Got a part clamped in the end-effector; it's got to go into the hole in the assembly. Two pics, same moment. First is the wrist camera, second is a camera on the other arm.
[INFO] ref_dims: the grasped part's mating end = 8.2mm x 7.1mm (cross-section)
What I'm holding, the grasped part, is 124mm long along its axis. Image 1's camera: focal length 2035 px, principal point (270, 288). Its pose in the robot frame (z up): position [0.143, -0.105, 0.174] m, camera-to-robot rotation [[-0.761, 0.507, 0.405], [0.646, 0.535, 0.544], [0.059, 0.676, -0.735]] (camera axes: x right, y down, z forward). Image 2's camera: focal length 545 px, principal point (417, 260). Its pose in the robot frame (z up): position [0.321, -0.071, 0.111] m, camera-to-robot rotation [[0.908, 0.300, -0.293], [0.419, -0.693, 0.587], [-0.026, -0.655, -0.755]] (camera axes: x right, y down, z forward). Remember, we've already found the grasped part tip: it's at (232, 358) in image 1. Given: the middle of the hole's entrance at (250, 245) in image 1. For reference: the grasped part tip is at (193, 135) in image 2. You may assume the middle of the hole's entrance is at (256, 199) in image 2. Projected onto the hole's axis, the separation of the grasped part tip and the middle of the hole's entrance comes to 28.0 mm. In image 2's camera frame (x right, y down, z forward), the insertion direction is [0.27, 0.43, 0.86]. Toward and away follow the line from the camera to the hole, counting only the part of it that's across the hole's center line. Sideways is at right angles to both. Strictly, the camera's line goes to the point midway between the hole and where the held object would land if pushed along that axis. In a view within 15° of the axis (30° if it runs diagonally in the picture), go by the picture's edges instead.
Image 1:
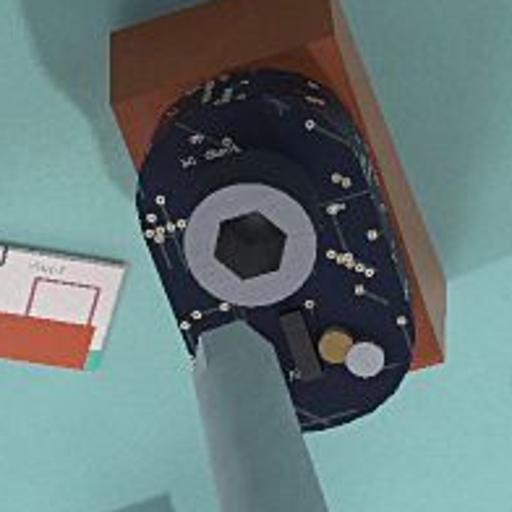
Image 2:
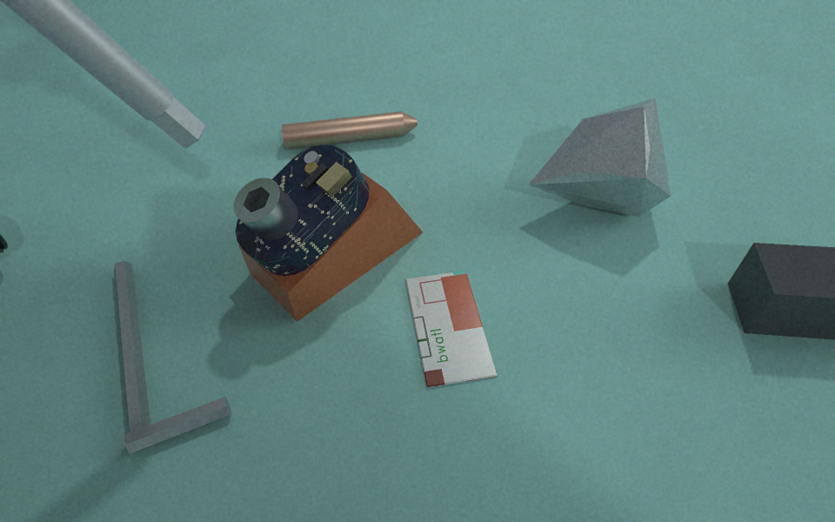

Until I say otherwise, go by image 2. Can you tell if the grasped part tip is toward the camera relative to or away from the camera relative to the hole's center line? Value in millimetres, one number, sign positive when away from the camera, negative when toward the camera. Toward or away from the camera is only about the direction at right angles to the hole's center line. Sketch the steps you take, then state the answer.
Image 2: tip at (193, 135), hole at (256, 199)
Image 1: tip at (232, 358), hole at (250, 245)
Let g be the gap along the axis, d the offset away from image 2's camera, and s the offset to the right in image 2
s ≈ 0.1 mm
In image 2 it looks 20.1 mm out along the axis: 0.72 g + 0.7 d = 20.1
In image 1 it looks 0.1 mm across the axis (right is positive): 0.91 d + 0.42 s = 0.1
Solving: g = 27.9 mm, d = 0.1 mm
So: 0.1
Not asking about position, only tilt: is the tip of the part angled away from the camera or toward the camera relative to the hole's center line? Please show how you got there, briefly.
Tip at (193, 135)
30 mm back along its center line: (74, 33)
If it were straight, that would be at (92, 33)
The difference has a component of 14.8 px away from the camera
At about 2.68 px/mm, that's 14.8 / 2.68 = 5.5 mm
Its tail end leans asin(5.5 / 30) = 11° that way, so its tip points toward the camera
So: toward
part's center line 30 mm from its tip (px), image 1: (263, 474)
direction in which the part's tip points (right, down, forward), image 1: [-0.10, -0.28, 0.95]
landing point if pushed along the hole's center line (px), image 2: (256, 199)
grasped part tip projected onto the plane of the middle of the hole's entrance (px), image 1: (250, 246)
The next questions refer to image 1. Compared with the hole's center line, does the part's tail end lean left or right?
right
